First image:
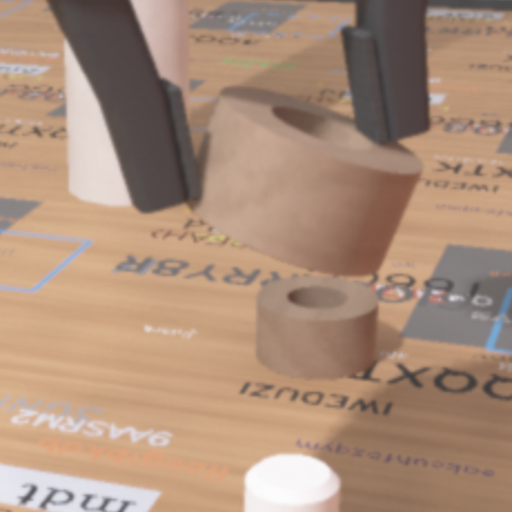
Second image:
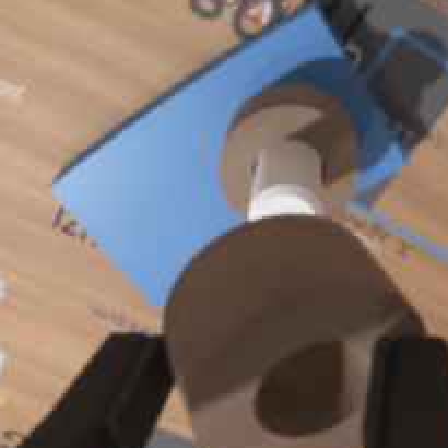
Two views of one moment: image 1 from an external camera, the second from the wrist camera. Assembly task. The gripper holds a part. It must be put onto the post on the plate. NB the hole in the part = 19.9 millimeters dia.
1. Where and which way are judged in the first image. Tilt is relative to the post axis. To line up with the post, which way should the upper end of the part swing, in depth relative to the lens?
Toward the lens

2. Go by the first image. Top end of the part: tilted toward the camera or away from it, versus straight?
Away

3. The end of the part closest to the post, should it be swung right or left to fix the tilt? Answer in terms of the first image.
It should be swung right.

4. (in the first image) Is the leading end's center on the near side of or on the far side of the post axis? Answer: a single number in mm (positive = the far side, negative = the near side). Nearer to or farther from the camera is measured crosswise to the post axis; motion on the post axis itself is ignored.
7.0

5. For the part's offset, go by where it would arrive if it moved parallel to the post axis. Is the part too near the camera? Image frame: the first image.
No

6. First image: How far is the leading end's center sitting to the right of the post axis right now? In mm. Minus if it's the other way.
-3.5

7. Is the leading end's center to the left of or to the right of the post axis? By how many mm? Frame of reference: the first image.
Left, 3.5 mm

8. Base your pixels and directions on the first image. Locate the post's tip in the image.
[292, 471]

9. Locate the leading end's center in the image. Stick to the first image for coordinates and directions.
[281, 229]

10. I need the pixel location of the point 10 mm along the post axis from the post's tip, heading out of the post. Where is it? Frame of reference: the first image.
[294, 425]

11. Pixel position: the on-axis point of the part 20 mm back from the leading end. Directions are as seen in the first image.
[320, 131]

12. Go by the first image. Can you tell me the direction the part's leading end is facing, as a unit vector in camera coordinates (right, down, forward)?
[-0.32, 0.88, 0.35]

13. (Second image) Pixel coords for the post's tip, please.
[286, 222]

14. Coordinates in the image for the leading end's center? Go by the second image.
[273, 312]

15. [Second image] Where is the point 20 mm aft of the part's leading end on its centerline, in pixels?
[313, 389]

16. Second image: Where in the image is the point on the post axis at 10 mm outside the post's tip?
[285, 242]

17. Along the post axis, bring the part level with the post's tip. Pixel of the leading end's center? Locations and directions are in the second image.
[280, 193]

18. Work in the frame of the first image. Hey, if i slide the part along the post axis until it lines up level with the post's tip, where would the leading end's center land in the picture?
[275, 454]

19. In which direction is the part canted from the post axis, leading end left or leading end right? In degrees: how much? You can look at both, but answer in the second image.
Left, 20 deg

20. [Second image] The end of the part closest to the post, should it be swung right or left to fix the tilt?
It should be swung right.
